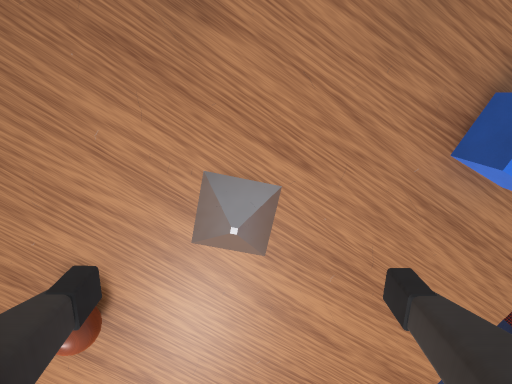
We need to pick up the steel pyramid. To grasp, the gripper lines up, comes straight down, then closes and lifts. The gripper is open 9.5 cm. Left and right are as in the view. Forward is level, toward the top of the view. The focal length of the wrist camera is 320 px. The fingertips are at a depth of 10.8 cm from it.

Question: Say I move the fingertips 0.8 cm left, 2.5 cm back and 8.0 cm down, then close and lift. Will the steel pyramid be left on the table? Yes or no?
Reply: Yes

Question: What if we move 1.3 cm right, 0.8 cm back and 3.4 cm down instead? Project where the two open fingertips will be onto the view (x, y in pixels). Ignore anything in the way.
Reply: (167, 255) and (380, 257)

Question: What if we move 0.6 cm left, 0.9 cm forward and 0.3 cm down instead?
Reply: (82, 253) and (366, 256)
